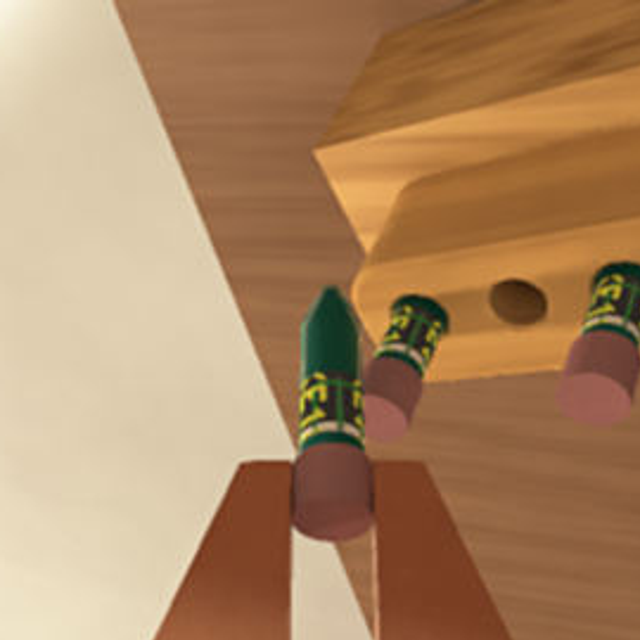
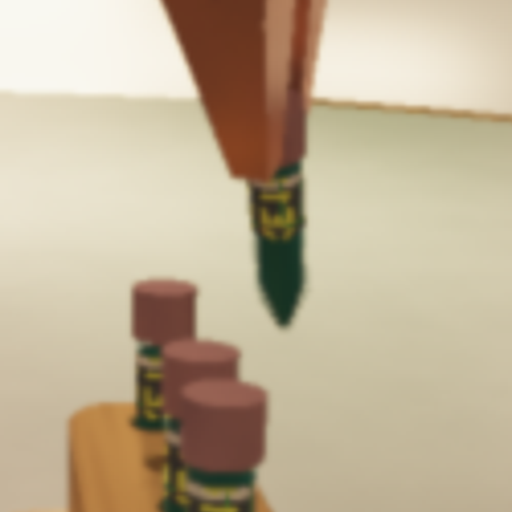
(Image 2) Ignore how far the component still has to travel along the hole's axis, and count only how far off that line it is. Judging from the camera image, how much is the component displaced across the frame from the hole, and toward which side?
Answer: 15 mm toward the right
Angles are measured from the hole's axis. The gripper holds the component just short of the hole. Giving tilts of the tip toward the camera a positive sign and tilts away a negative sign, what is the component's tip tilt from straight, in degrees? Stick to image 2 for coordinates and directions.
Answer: -19°
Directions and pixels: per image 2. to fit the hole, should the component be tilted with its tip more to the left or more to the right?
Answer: left
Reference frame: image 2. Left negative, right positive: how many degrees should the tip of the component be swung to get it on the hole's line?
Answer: -6°
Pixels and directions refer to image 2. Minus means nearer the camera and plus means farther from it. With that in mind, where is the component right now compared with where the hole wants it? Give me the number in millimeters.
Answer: +21 mm
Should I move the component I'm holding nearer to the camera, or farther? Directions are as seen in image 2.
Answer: I should move it nearer.
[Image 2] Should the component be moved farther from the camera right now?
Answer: No
